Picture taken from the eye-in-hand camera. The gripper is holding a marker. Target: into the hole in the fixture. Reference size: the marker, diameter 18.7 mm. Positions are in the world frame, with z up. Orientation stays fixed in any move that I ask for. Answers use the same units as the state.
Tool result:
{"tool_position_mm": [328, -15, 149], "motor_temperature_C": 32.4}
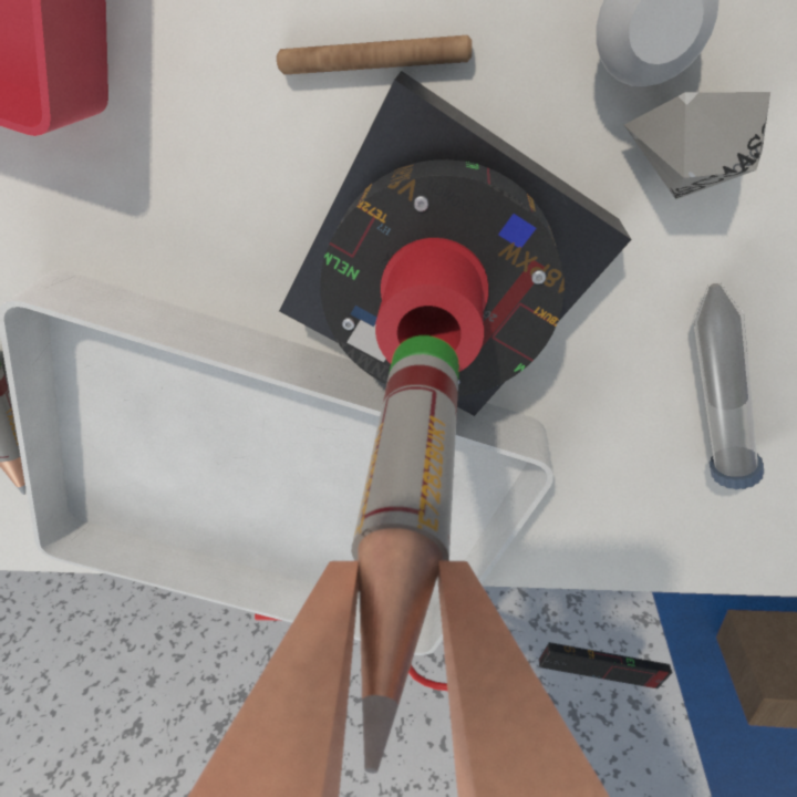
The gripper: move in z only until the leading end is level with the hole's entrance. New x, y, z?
[328, -15, 136]
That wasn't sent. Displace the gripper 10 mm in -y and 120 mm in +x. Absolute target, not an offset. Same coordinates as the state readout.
[448, -25, 149]
